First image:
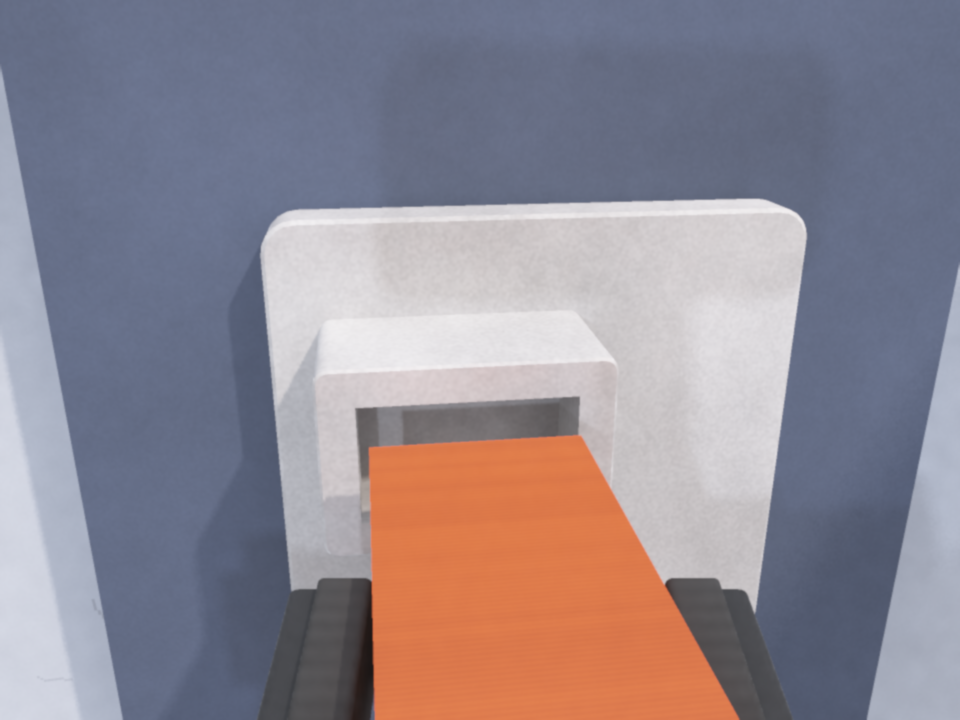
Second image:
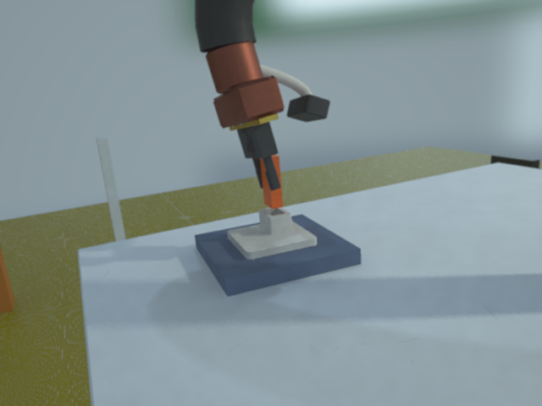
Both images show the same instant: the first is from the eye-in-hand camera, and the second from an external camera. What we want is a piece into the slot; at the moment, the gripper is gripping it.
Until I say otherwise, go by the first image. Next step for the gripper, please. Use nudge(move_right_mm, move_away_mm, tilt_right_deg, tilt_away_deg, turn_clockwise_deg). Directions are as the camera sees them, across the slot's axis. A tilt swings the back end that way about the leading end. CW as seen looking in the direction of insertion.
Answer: nudge(0.1, -0.4, 0, 0, 0)
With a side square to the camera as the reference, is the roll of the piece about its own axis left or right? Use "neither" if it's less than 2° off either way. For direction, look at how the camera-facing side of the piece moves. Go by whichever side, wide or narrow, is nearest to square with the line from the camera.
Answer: Right
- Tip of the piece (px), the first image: (476,490)
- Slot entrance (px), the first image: (469,460)
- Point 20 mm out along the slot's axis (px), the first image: (489,534)
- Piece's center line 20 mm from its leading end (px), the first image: (498,575)
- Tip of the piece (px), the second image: (273,205)
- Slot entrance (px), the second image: (274,211)
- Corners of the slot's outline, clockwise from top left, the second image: (263,209), (276,207), (285,213), (272,215)
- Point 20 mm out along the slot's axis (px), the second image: (273,196)
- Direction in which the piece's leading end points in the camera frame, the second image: [0.08, 0.96, 0.27]
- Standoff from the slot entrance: 8 mm
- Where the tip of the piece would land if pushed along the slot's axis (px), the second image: (274,211)
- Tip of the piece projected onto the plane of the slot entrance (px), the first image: (469,463)
